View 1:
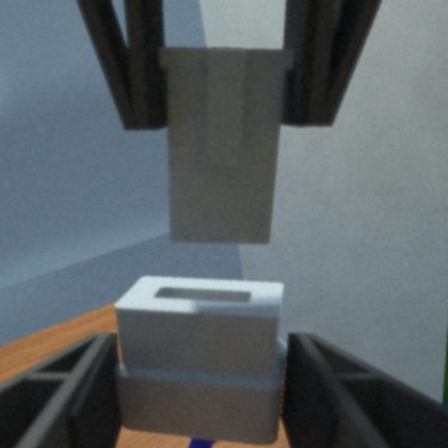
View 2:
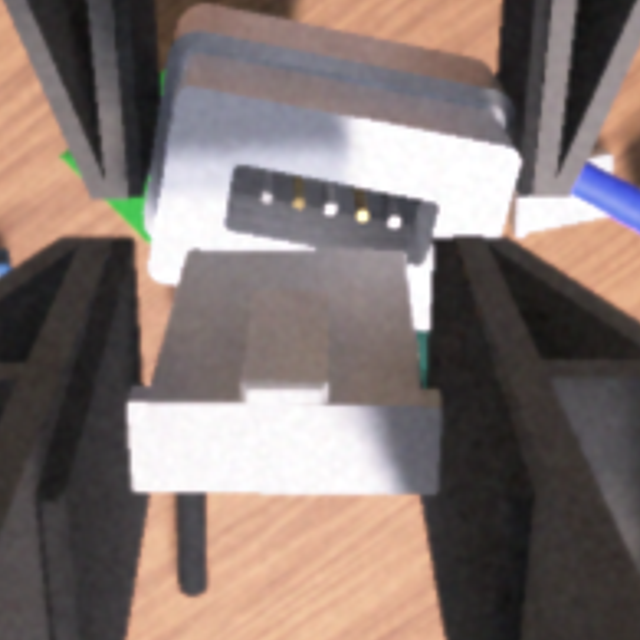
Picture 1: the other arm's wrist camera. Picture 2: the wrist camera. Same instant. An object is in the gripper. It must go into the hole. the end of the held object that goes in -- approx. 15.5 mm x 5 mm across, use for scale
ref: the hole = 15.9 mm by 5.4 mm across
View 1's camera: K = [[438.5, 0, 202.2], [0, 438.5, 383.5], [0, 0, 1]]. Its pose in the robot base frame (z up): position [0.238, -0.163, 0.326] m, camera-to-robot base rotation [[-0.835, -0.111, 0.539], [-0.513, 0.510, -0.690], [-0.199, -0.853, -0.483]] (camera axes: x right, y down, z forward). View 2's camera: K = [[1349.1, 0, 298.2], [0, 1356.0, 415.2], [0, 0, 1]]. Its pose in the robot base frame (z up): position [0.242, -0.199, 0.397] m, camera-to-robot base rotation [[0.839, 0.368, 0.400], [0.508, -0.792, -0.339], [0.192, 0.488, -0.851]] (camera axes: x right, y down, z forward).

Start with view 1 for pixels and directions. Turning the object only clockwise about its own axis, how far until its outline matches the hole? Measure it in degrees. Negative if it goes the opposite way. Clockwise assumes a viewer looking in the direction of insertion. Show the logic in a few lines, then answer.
Across its leading end, its midline runs from [170, 239] to [267, 241]
Matched to the hole, that would run from [172, 237] to [268, 243]
So it's rolled about 11° anticlockwise
Answer: 11
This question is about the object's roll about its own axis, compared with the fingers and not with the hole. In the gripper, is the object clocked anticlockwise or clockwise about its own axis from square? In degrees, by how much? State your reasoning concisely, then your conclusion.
Across its leading end, its midline runs from [170, 239] to [267, 241]
Square in the fingers, that would run from [170, 239] to [267, 241]
So it's rolled about 0°
Answer: 0 degrees
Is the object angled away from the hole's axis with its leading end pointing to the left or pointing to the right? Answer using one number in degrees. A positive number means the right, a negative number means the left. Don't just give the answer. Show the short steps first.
Leading end at [219, 240]
20 mm back along its center line: [224, 89]
If it were straight, that would be at [219, 89]
The difference has a component of 5.2 px to the right
At about 7.39 px/mm, that's 5.2 / 7.39 = 0.7 mm
Its back end leans asin(0.7 / 20) = 2° that way, so its leading end points to the left
Answer: -2
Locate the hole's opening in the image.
[202, 294]
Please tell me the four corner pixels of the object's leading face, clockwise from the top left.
[171, 235], [266, 237], [269, 245], [169, 243]
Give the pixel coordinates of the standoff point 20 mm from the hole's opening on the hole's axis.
[200, 159]
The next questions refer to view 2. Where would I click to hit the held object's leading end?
[295, 281]
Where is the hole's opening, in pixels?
[331, 216]
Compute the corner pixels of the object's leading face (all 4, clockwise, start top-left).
[185, 246], [406, 248], [404, 314], [187, 312]
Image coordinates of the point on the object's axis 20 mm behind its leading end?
[286, 413]
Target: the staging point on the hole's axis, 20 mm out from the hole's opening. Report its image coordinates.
[342, 322]
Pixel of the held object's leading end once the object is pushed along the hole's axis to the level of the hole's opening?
[294, 240]
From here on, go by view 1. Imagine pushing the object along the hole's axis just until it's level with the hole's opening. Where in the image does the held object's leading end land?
[219, 290]
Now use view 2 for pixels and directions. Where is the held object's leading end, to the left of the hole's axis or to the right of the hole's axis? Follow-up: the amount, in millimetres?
Left, 2.9 mm
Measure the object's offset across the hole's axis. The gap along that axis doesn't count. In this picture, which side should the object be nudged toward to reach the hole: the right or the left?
It should be nudged toward the right.
